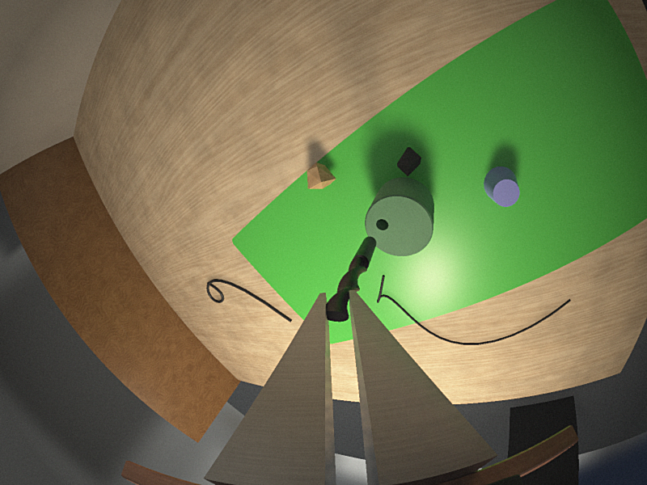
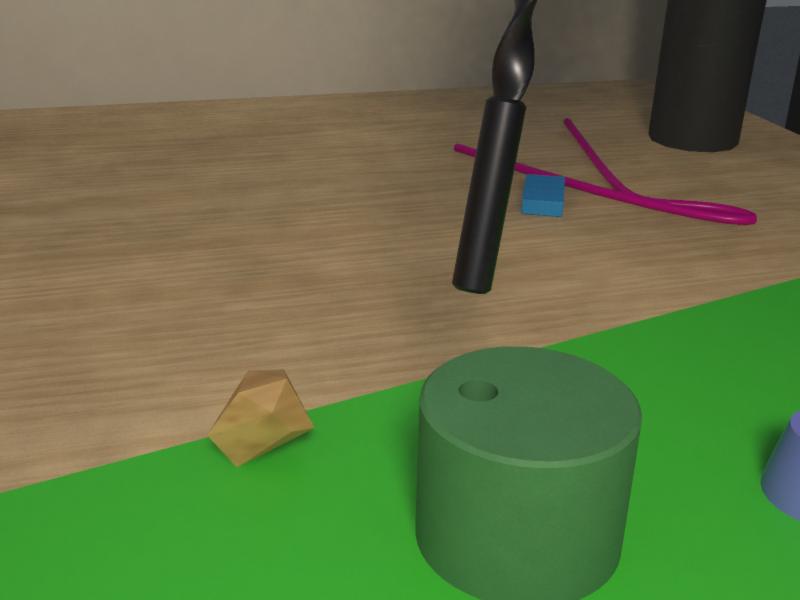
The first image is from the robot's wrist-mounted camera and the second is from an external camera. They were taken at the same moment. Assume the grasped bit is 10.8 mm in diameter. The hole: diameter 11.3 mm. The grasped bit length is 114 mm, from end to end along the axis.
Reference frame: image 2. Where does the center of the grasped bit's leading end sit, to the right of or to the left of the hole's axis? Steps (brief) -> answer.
Leading end at (470, 290), hole at (478, 390)
Gap along the axis ≈ 31.2 mm
Pushed straight in, it lands at (464, 389)
Its miss has a component of 13.4 px left
Scale that way ≈ 3.54 px/mm
Offset = 13.4 / 3.54 = 3.8 mm
Answer: left

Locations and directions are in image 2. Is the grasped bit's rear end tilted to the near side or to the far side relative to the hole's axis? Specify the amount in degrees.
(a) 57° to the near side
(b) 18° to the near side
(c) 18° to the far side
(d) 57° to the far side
c

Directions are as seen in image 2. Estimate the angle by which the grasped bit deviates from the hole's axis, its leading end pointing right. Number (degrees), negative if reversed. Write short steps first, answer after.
Leading end at (470, 290)
50 mm back along its center line: (506, 103)
If it were straight, that would be at (481, 107)
The difference has a component of 24.9 px right
At about 3.96 px/mm, that's 24.9 / 3.96 = 6.3 mm
Its rear end leans asin(6.3 / 50) = 7° that way, so its leading end points left
Answer: -7
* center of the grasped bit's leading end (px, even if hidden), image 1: (369, 242)
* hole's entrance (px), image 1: (382, 224)
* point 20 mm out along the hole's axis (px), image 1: (377, 236)
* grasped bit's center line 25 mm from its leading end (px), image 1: (365, 251)
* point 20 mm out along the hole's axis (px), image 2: (482, 328)
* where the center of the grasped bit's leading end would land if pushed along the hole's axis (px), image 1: (378, 224)
